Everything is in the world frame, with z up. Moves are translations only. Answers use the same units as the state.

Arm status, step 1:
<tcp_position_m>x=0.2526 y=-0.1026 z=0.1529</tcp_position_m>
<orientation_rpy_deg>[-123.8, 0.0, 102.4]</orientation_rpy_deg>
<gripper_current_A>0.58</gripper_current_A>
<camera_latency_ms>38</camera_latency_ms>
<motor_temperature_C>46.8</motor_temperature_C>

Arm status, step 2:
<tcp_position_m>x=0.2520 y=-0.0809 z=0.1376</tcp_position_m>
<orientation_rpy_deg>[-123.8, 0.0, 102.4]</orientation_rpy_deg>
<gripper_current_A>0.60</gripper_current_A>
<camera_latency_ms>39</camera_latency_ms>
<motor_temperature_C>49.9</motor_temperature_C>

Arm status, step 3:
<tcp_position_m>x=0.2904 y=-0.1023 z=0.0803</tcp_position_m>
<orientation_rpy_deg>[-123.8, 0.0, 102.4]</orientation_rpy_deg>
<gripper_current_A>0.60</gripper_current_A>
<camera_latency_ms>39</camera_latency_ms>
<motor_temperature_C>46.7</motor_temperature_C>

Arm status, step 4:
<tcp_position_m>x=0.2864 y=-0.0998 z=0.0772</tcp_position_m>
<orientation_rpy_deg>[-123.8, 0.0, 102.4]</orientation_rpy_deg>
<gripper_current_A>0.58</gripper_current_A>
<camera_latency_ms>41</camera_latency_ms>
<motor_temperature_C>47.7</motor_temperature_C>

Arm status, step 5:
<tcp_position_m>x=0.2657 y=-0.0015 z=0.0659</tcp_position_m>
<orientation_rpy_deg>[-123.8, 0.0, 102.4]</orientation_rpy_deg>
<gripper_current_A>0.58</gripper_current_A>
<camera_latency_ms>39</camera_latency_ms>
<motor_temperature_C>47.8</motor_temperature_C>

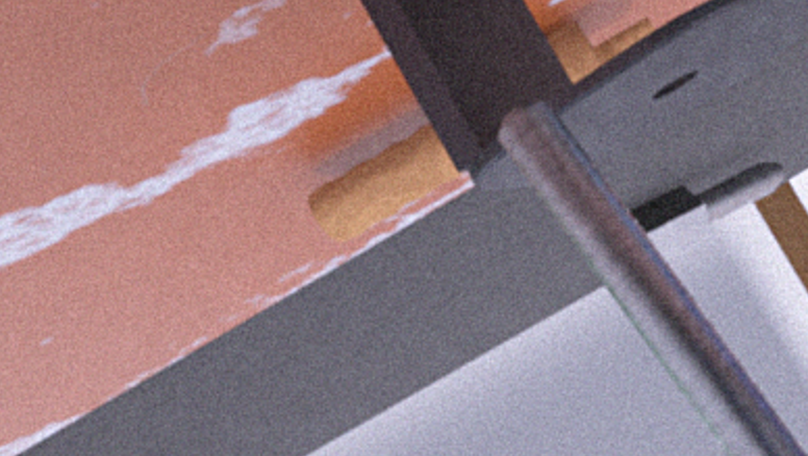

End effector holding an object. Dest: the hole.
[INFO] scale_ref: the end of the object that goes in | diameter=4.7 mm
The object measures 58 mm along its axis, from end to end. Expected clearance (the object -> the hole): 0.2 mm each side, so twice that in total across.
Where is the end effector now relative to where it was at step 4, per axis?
x=-0.0207 y=0.0983 z=-0.0113
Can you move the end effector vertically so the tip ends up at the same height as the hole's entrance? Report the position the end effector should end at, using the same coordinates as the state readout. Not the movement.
x=0.2657 y=-0.0015 z=0.0655
